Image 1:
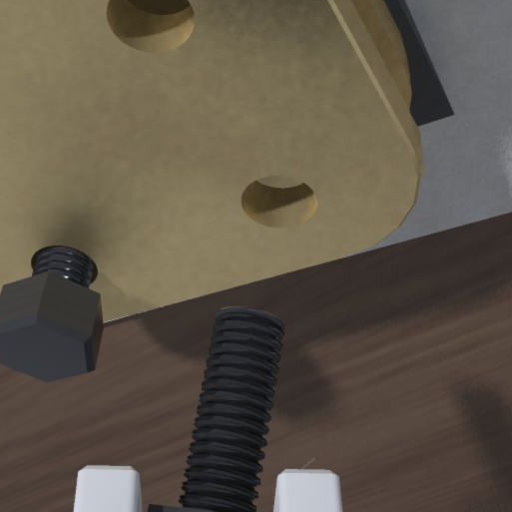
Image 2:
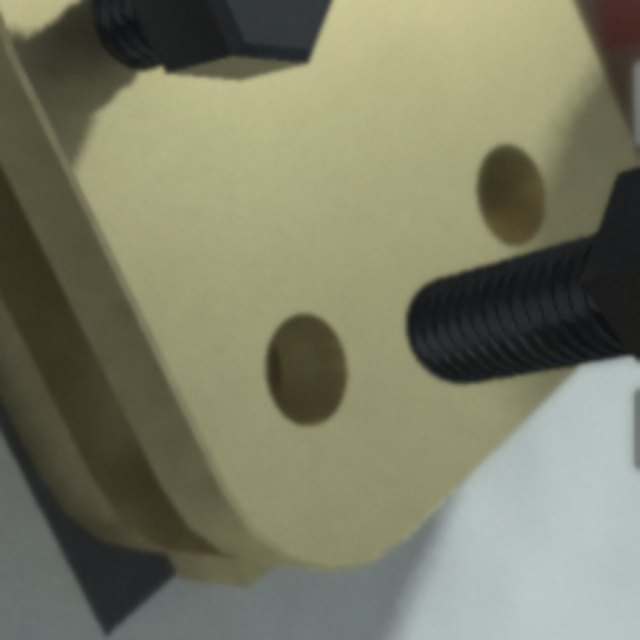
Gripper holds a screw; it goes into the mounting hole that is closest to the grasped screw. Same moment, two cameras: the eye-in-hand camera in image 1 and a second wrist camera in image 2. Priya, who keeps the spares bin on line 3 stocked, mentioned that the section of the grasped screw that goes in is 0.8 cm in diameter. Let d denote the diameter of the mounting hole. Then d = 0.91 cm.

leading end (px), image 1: (250, 319)
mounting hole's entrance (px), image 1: (278, 202)
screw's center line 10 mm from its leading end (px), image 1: (234, 410)
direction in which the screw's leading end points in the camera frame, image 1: [0.21, -0.84, 0.51]
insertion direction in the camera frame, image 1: [0.11, -0.67, 0.74]
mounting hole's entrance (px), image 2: (306, 370)
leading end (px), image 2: (452, 331)
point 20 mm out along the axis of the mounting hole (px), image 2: (540, 363)
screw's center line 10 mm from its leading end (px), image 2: (552, 308)
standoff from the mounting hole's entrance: 15.4 mm
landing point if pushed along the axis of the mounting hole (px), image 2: (281, 339)
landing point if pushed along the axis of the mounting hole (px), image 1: (257, 215)
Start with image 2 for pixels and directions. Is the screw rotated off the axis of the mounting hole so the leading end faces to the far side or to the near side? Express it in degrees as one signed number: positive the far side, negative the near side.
16
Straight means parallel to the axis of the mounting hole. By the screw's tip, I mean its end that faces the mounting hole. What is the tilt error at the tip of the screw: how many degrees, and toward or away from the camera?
16° away from the camera
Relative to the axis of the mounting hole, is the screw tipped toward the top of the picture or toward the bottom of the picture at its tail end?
up
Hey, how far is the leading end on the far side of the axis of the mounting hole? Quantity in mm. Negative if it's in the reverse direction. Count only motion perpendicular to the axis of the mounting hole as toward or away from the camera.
-2.6
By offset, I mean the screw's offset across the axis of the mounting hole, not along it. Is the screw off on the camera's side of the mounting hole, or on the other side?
the camera's side
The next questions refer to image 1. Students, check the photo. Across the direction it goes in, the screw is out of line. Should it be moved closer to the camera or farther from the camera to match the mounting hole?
Closer
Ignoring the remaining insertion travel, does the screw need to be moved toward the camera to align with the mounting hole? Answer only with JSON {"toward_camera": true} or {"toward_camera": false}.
{"toward_camera": true}
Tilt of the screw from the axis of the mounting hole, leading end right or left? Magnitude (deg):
6° right
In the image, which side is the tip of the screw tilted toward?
Right
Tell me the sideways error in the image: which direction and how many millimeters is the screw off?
Left, 2.5 mm
